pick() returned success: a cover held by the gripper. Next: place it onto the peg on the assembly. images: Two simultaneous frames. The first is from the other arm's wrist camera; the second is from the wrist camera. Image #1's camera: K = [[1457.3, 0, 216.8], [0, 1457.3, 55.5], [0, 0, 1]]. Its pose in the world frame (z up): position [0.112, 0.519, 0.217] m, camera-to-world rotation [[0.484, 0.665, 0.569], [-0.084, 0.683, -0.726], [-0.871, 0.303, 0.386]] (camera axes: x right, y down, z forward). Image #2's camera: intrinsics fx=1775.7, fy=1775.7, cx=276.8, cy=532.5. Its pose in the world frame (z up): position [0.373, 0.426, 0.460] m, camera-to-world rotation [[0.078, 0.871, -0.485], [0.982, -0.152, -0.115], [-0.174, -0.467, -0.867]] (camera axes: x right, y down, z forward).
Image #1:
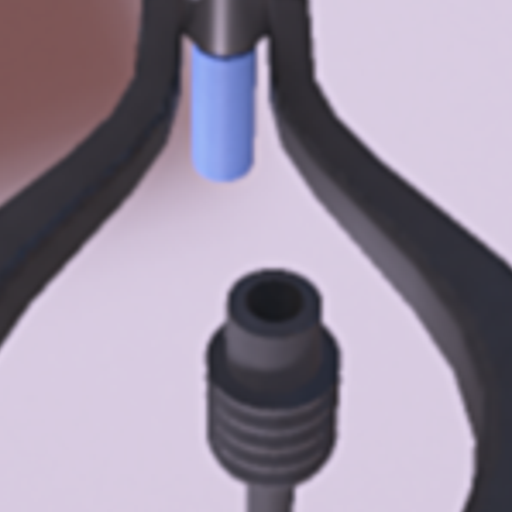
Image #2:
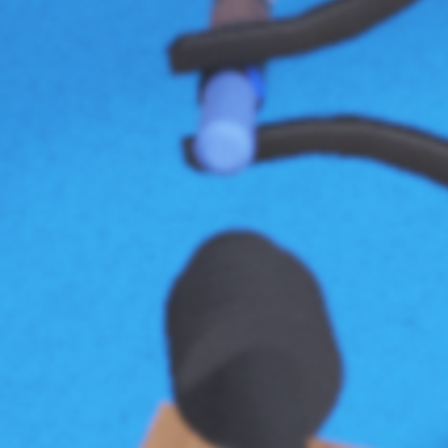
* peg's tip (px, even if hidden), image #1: [223, 167]
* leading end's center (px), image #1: [274, 300]
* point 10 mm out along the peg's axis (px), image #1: [222, 221]
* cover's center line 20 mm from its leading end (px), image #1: [272, 402]
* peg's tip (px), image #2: [223, 153]
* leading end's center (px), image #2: [237, 277]
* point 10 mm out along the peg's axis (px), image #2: [219, 181]
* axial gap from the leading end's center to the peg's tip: 0.0237 m
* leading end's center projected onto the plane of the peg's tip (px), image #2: [244, 202]
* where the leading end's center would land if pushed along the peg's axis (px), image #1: [281, 179]
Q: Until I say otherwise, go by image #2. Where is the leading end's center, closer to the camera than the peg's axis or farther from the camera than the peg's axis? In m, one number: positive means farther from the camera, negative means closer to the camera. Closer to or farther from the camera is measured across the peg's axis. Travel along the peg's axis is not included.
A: 0.0063
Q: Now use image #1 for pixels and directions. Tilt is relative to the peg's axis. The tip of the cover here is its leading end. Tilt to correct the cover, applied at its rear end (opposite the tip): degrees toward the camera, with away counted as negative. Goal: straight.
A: -7°
